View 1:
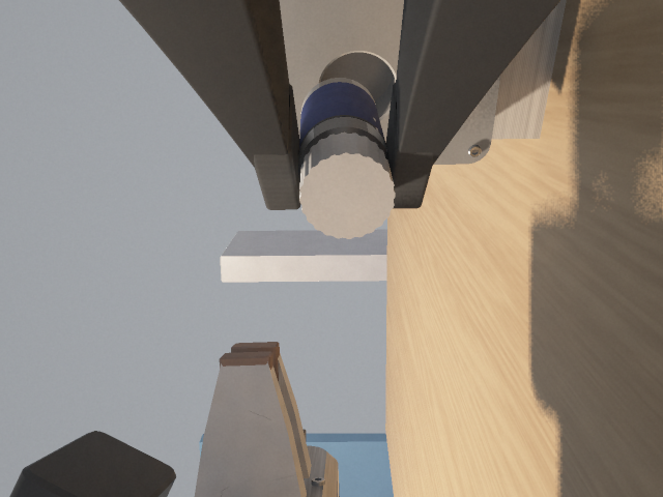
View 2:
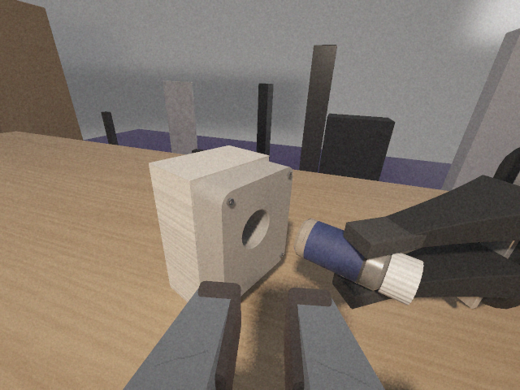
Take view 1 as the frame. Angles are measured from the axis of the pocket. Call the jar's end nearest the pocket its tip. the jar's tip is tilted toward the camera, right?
no
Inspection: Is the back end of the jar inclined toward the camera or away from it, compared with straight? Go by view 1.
The back end is inclined 5° toward the camera.
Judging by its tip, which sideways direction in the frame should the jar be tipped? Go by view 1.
Right
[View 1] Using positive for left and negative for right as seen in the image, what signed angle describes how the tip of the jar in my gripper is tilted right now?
2°
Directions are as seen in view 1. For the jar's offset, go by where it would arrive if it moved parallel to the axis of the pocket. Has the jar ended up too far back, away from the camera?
No
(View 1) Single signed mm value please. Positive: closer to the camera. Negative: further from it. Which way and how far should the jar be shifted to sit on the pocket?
-5.0
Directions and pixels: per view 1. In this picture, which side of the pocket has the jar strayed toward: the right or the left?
It has strayed toward the left.
